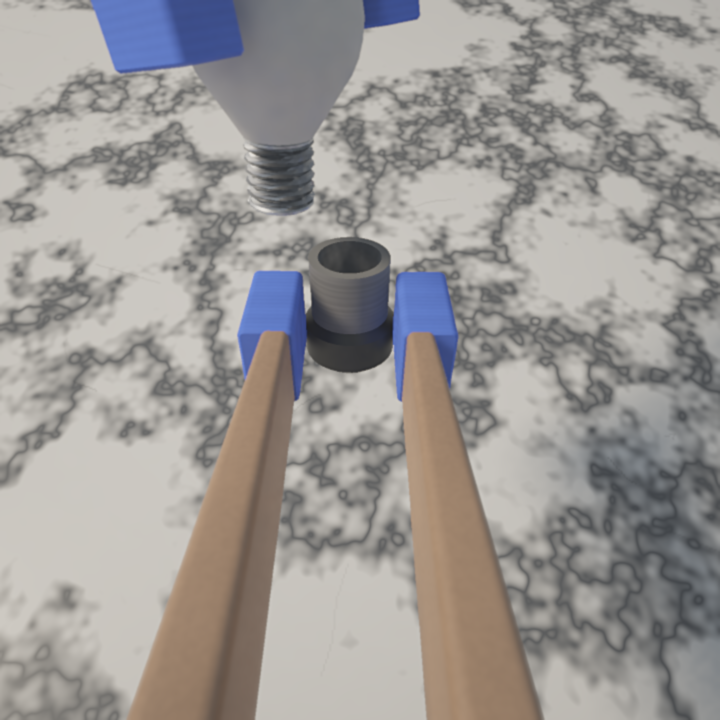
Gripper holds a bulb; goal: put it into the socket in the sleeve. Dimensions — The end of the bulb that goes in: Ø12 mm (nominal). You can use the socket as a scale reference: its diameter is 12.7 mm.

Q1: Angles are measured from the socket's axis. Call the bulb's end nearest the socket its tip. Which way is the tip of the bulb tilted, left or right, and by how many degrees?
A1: Left, 2 degrees
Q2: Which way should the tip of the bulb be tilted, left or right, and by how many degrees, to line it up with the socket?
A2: Right, 2 degrees
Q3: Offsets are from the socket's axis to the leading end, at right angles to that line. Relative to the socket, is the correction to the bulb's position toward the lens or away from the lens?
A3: Away from the lens
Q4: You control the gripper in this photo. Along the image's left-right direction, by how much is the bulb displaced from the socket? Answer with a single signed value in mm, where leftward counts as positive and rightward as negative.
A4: +12.2 mm
